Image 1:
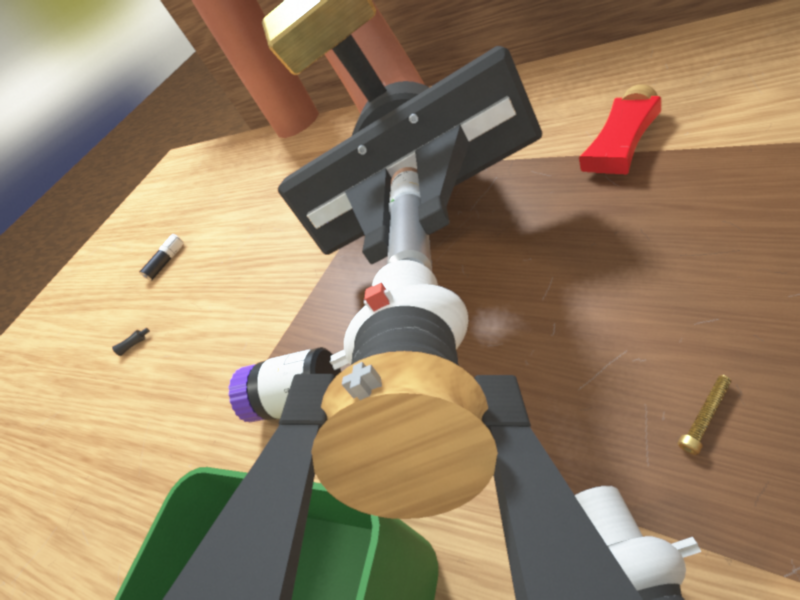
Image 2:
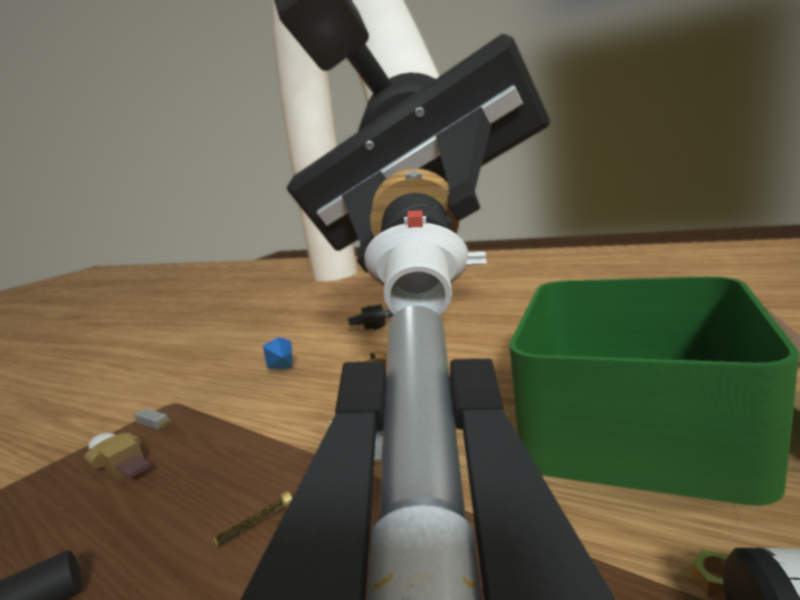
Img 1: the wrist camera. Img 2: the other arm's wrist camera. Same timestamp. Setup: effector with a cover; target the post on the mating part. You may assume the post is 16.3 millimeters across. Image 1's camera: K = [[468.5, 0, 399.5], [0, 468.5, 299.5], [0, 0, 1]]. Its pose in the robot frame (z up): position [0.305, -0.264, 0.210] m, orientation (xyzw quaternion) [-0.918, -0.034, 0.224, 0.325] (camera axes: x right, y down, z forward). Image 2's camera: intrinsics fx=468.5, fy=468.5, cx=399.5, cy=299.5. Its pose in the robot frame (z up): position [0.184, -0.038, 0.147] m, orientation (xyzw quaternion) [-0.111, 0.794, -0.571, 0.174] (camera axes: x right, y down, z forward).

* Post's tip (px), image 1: (409, 273)
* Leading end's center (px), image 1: (405, 289)
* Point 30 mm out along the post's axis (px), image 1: (410, 319)
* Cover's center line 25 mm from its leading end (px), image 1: (404, 333)
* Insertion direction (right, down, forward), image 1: [0.01, -0.52, 0.85]
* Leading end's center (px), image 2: (417, 295)
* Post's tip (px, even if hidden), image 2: (416, 324)
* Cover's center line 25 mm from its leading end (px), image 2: (416, 258)
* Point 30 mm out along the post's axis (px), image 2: (414, 274)
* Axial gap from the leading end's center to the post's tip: 13 mm
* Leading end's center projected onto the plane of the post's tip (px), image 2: (418, 320)
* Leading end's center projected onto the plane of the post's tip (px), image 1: (405, 270)
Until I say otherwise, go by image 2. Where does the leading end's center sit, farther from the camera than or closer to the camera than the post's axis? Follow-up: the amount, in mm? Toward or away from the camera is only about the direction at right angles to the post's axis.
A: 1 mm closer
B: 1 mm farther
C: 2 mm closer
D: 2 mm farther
C
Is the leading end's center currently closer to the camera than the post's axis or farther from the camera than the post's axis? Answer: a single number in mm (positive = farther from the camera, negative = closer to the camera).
-2
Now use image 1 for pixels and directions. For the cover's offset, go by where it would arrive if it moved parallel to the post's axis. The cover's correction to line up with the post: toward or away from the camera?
Away
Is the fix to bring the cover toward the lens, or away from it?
Away from the lens, 1 mm.
